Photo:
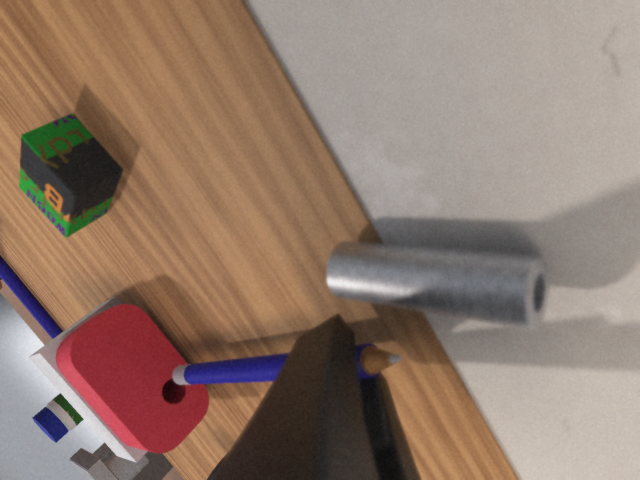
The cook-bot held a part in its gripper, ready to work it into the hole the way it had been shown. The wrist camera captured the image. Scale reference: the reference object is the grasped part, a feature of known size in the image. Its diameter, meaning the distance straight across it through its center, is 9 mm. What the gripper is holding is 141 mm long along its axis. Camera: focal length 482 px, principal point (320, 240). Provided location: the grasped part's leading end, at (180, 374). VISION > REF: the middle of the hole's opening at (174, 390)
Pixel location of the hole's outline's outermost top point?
(175, 378)
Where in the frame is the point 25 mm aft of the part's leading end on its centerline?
(203, 373)
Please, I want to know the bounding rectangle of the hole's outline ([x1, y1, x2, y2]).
[162, 378, 186, 403]
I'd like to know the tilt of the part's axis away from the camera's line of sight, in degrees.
22
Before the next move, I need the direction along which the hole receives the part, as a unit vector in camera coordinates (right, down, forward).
[-0.61, 0.24, 0.75]
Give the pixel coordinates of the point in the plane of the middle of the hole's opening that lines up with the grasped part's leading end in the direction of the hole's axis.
(173, 375)
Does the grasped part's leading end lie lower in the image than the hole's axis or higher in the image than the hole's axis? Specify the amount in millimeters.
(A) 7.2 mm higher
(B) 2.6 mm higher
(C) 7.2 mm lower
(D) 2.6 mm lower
A
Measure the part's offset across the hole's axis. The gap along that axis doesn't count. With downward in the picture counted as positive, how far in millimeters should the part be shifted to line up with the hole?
+7.2 mm
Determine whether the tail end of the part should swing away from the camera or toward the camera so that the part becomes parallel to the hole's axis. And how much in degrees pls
0 degrees
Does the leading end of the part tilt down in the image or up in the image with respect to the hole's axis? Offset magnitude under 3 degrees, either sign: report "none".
none
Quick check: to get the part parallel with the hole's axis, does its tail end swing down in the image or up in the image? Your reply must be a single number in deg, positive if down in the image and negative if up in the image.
0
